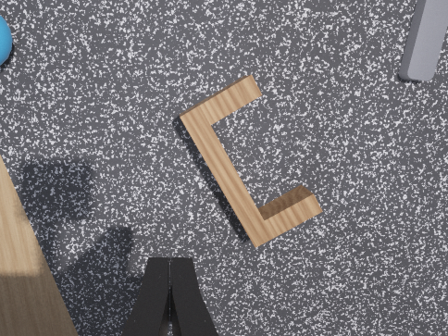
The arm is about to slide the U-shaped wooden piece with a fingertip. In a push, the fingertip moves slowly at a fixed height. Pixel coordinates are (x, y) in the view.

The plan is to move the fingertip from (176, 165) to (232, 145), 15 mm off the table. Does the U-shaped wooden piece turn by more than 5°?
Yes
